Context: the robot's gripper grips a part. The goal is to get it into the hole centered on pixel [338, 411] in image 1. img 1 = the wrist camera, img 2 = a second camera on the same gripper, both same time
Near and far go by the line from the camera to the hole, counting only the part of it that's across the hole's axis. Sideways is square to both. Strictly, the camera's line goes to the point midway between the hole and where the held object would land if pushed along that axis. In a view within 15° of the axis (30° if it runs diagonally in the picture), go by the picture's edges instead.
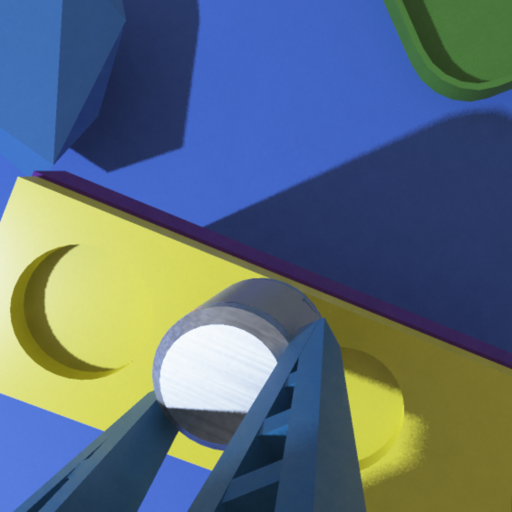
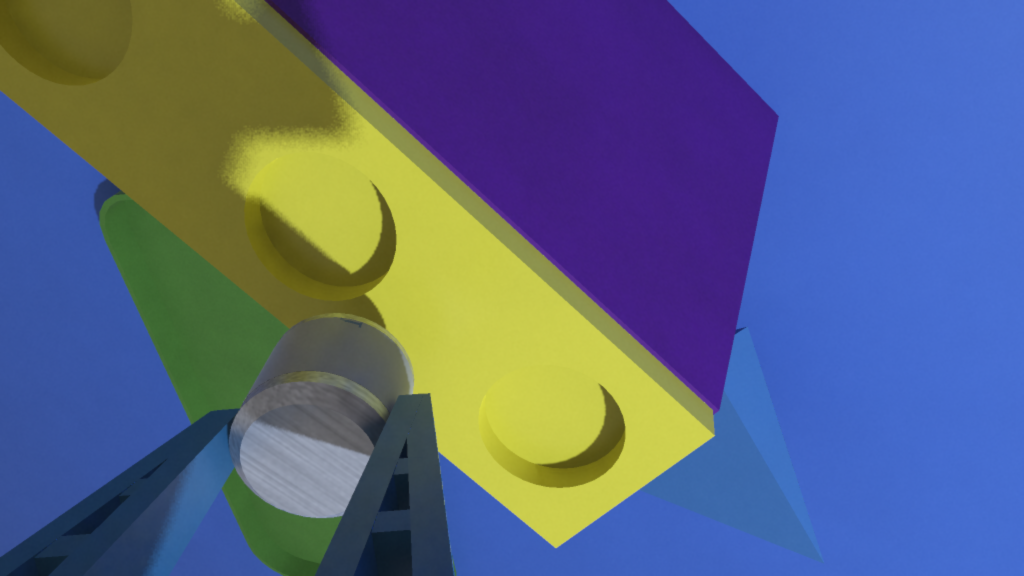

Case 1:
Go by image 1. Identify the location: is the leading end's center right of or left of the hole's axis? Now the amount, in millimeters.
15.5 mm left

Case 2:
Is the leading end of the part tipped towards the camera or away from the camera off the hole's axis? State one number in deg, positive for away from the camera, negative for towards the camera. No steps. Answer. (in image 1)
-6.4

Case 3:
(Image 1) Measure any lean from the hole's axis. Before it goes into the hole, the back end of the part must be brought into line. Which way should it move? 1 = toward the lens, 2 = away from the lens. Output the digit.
1

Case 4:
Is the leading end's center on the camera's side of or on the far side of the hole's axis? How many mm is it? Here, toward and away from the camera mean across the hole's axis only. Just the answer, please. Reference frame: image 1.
12.3 mm to the camera's side

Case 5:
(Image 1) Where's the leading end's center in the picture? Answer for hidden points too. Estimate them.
(267, 337)

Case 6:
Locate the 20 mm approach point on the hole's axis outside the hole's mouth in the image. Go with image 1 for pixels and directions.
(334, 453)

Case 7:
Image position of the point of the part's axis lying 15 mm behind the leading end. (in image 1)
(239, 367)

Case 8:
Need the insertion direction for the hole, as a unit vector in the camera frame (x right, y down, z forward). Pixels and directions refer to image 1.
[-0.09, -0.11, 0.99]

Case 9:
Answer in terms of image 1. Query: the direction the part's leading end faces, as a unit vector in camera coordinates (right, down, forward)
[0.07, -0.18, 0.98]

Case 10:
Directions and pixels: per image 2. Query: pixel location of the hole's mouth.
(319, 229)

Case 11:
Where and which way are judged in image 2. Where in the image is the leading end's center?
(345, 369)

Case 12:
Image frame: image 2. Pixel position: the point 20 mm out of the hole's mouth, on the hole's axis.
(259, 286)

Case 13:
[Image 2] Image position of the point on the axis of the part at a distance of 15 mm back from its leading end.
(323, 427)

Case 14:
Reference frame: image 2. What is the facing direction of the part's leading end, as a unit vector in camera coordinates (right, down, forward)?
[0.00, -0.42, 0.91]

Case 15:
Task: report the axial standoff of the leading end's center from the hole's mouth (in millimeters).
8.9

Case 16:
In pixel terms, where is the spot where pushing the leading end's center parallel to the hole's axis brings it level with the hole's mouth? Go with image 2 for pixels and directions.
(365, 341)

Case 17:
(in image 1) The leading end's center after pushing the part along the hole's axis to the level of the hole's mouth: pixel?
(273, 326)

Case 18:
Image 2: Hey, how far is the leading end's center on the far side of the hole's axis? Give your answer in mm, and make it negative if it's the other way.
10.9

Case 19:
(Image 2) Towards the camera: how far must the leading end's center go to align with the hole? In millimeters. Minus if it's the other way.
10.9

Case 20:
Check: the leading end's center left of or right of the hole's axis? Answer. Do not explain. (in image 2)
right
